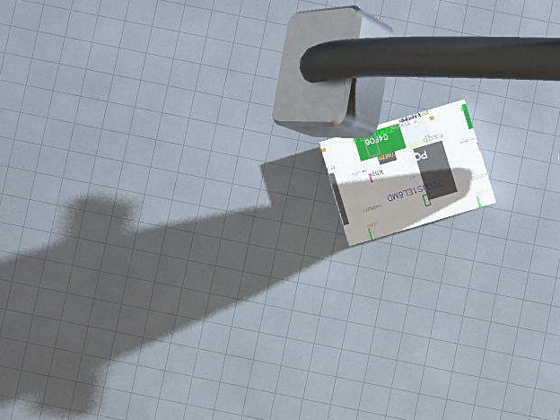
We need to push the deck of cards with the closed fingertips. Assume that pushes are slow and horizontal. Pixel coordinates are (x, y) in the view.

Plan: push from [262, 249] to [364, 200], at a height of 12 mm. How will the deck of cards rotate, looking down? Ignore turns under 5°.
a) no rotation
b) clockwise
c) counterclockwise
a
